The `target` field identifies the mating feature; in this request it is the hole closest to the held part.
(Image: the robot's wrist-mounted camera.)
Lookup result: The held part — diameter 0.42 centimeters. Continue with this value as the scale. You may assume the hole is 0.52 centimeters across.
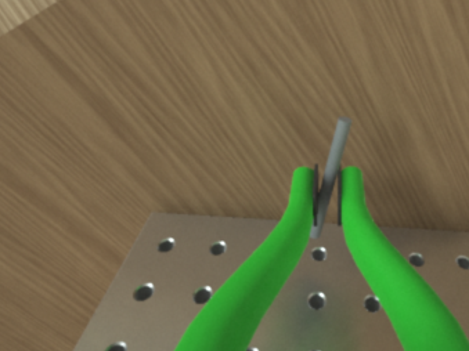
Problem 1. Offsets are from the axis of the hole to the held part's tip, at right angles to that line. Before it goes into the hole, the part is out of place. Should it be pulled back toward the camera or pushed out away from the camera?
Pushed out

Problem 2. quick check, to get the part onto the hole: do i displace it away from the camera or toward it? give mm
away from the camera, 2.7 mm

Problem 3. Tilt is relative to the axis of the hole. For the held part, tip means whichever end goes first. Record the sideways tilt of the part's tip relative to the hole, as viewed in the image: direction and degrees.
Left, 8°

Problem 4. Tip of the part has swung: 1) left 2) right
1

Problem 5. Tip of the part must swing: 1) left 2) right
2

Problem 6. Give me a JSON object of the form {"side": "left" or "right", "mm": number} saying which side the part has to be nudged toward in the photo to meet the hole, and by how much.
{"side": "right", "mm": 2.3}

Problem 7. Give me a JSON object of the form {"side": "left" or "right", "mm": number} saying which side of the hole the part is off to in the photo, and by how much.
{"side": "left", "mm": 2.3}

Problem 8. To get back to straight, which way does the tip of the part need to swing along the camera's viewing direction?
Away from the camera

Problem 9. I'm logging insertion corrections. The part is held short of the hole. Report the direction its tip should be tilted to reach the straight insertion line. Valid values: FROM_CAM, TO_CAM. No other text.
FROM_CAM

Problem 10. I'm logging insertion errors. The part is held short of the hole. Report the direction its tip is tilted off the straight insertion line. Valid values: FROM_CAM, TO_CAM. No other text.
TO_CAM
